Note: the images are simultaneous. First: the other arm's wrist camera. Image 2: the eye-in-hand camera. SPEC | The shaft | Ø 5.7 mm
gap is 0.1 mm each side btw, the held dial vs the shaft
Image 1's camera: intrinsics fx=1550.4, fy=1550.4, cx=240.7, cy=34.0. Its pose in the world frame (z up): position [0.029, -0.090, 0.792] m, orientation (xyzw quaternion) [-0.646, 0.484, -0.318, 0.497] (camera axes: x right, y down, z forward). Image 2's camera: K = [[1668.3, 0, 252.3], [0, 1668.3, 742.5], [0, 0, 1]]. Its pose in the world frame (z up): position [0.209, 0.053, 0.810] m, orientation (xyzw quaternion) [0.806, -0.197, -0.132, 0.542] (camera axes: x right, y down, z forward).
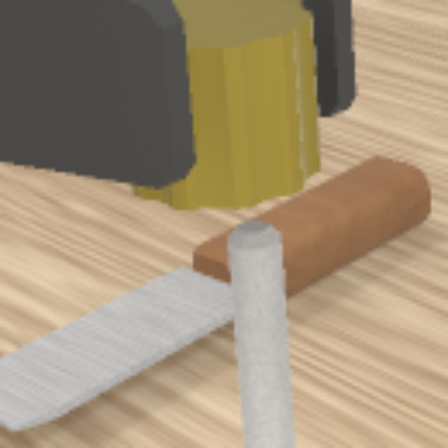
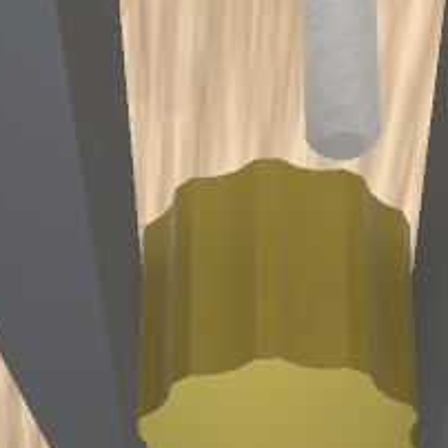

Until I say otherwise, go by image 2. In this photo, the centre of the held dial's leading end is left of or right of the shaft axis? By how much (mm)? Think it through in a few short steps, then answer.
Leading end at [276, 253], shaft at [343, 146]
Gap along the axis ≈ 8.5 mm
Pushed straight on, it lands at [276, 160]
Its miss has a component of 67.0 px left
Scale that way ≈ 13.39 px/mm
Offset = 67.0 / 13.39 = 5.0 mm
=> Left, 5.0 mm
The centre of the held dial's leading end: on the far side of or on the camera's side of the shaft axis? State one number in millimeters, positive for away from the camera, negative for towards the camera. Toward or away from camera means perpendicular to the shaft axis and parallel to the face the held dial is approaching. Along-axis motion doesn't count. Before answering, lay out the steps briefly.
Image 2: leading end at [276, 253], shaft at [343, 146]
Image 1: leading end at [223, 170], shaft at [253, 226]
Let g be the gap along the axis, d the offset away from image 2's camera, and s the offset to the right in image 2
s ≈ -5.0 mm
In image 2 it looks 7.2 mm out along the axis: 0.75 g + 0.67 d + 0.02 s = 7.2
In image 1 it looks 5.9 mm out along the axis: 0.91 g - 0.3 d + 0.29 s = 5.9
Solving: g = 8.5 mm, d = 1.4 mm
=> 1.4
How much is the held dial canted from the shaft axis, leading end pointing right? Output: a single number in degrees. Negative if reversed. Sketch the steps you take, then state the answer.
Leading end at [276, 253]
10 mm back along its center line: [277, 368]
If it were straight, that would be at [277, 368]
The difference has a component of 0.0 px right
At about 14.09 px/mm, that's 0.0 / 14.09 = 0.0 mm
Its rear end leans asin(0.0 / 10) = 0° that way
=> 0
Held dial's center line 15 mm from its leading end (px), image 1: [212, 30]
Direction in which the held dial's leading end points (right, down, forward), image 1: [0.07, 0.95, 0.30]
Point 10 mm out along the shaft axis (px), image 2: [345, 256]
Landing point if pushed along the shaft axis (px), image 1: [229, 247]
